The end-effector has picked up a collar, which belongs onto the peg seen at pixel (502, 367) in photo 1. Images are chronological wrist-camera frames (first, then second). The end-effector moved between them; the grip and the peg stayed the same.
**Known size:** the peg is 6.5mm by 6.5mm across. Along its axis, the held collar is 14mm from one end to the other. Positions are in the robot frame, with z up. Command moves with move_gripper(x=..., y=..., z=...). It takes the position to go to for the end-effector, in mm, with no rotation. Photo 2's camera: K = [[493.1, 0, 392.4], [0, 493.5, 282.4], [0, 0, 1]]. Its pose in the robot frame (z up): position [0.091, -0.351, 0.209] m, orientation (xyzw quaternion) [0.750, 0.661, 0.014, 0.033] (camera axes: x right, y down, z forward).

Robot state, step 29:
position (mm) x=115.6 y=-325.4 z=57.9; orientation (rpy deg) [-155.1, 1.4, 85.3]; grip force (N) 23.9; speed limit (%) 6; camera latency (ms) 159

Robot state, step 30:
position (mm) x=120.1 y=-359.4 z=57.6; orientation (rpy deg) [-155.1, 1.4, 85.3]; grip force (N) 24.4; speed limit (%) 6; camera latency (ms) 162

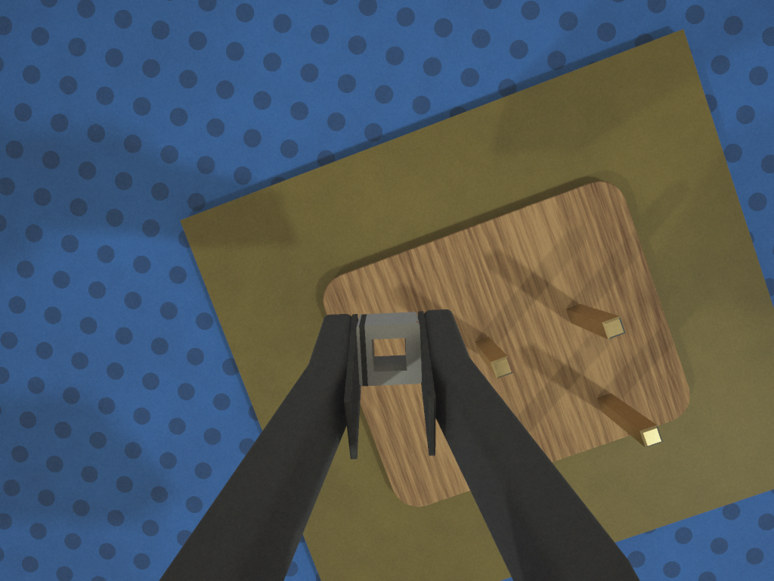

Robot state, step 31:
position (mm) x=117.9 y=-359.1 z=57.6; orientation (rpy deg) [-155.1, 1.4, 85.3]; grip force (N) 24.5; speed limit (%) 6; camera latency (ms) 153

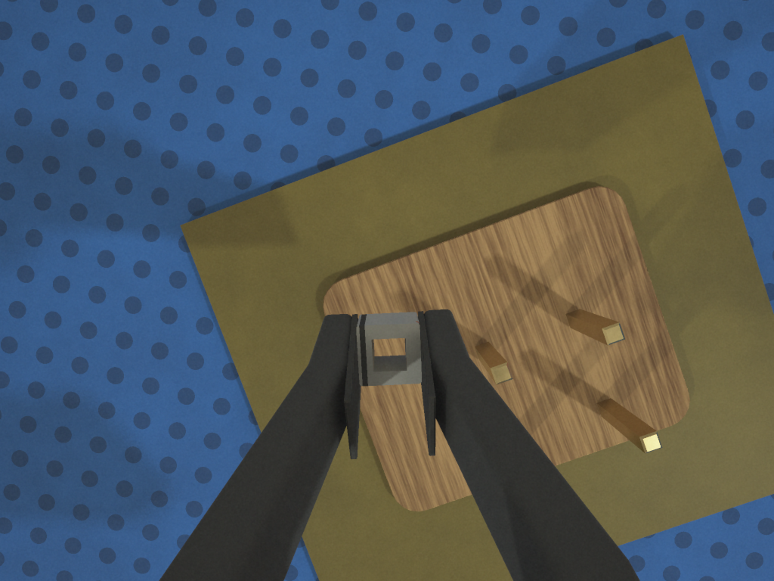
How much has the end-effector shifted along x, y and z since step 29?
x=2.3 y=-33.7 z=-0.3

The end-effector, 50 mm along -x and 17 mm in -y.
move_gripper(x=67.9, y=-376.1, z=57.6)
